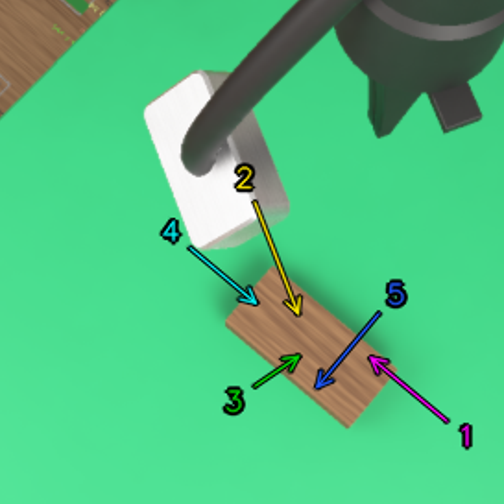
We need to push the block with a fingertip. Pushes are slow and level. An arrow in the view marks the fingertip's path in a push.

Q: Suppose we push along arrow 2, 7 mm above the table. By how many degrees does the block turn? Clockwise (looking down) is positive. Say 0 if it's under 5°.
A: -17
